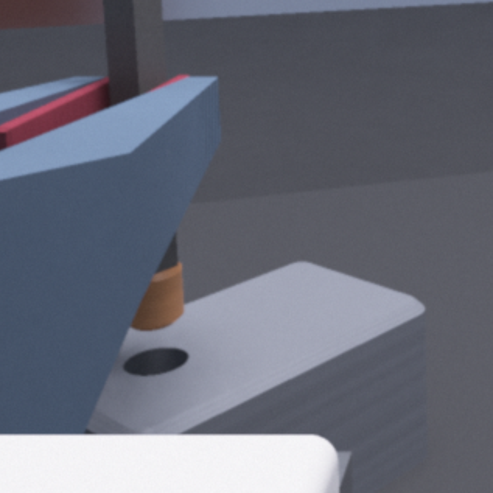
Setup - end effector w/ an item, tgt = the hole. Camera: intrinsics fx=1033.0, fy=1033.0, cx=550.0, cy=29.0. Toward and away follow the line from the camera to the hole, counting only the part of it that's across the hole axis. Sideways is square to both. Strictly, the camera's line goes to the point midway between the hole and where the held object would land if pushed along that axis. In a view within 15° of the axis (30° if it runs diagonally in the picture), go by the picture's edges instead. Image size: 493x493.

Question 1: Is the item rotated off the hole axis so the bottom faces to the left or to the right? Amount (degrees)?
0.4 deg right
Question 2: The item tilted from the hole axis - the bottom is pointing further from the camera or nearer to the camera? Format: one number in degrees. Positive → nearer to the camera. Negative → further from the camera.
-2.7
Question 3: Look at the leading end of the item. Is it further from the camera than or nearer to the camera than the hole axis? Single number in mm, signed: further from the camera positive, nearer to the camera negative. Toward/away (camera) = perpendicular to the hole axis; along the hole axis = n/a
0.0
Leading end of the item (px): (153, 320)
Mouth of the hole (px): (156, 361)
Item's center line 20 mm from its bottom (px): (145, 194)
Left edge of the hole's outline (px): (123, 366)
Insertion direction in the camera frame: [0.00, 0.99, 0.15]
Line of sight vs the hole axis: 65.3 deg
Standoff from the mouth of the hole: 6.5 mm
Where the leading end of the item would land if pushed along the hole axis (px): (156, 361)
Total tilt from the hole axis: 2.7 deg
